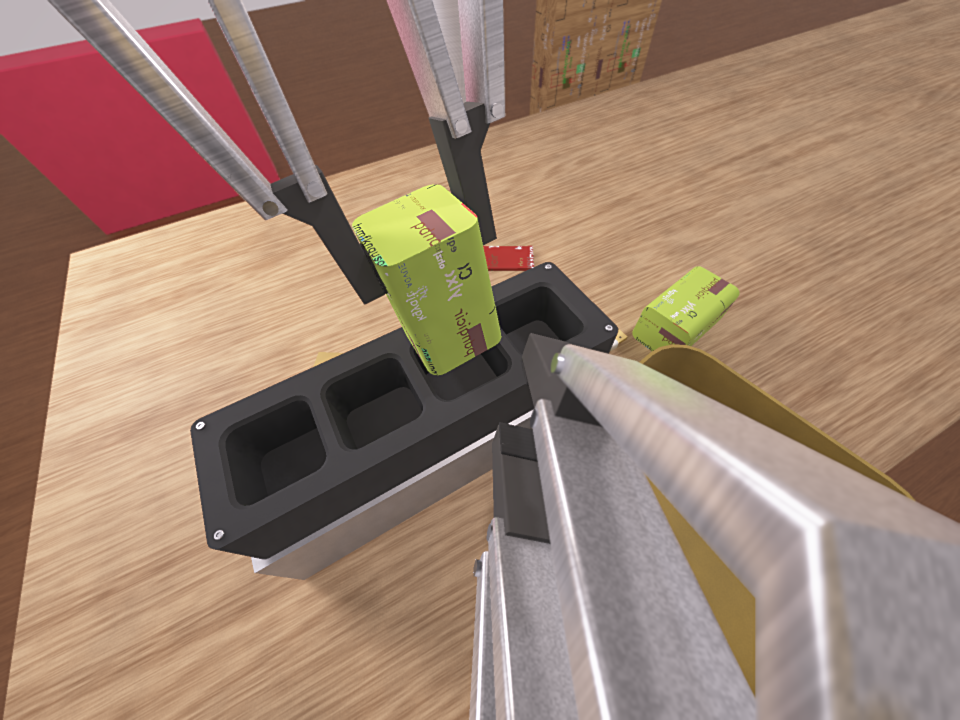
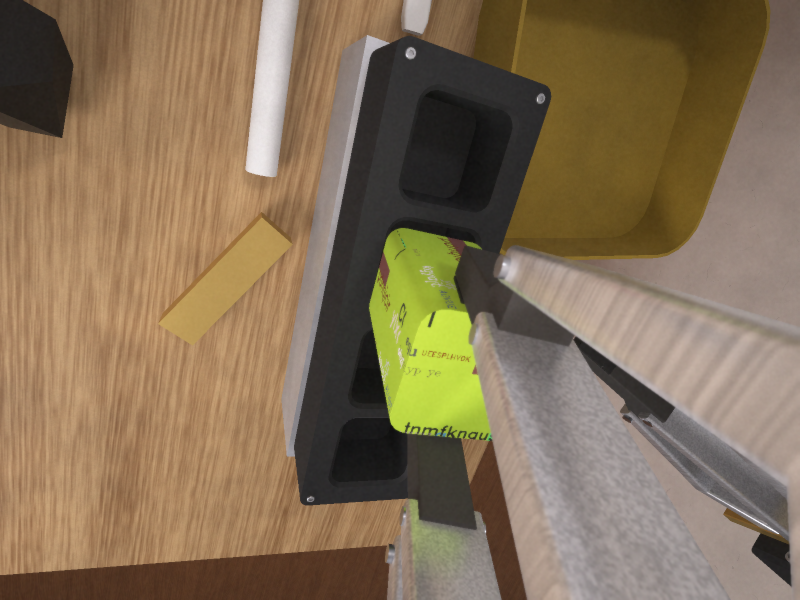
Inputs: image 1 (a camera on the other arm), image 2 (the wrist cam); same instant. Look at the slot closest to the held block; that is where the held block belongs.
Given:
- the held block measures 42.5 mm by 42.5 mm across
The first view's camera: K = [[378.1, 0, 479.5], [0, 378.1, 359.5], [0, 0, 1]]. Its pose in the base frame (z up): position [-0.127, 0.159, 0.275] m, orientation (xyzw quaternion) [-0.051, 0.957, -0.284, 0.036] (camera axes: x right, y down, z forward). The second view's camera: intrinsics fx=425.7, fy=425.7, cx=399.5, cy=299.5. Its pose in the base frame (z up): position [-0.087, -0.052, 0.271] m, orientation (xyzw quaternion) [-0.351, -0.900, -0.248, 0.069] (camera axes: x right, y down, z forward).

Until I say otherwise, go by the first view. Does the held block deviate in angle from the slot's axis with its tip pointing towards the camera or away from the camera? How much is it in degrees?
6 degrees towards

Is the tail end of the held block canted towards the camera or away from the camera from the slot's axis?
away

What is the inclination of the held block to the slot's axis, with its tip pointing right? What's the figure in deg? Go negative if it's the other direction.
+7

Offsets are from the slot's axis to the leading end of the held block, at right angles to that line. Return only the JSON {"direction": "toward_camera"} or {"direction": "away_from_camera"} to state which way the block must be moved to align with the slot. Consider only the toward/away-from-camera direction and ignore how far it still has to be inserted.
{"direction": "toward_camera"}

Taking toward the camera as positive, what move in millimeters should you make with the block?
5 mm

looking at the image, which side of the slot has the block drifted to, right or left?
left
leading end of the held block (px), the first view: (452, 334)
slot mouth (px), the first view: (459, 355)
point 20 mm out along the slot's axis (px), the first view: (456, 334)
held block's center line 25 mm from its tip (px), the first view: (440, 300)
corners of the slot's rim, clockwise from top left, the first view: (408, 345), (474, 314), (513, 366), (442, 403)
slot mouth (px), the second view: (427, 272)
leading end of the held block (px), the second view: (425, 282)
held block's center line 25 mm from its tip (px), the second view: (439, 310)
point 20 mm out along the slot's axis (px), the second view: (444, 289)
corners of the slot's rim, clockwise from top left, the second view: (394, 218), (481, 235), (455, 319), (372, 310)
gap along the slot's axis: 13 mm
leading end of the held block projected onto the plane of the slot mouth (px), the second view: (415, 271)
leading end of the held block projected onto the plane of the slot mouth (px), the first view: (454, 348)
